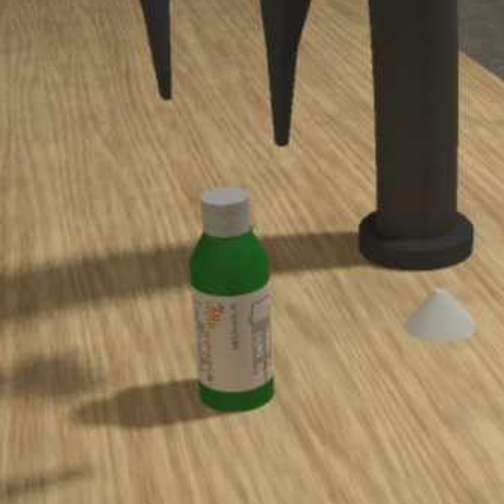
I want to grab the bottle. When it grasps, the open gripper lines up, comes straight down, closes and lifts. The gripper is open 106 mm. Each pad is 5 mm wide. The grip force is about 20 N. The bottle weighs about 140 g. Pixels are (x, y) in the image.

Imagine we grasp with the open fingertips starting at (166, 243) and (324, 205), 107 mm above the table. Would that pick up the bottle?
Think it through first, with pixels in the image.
Way in: clear.
The fingers overlap it by 26 mm from their tips.
They only catch its edge, so the first finger pushes it aside.
Answer: No
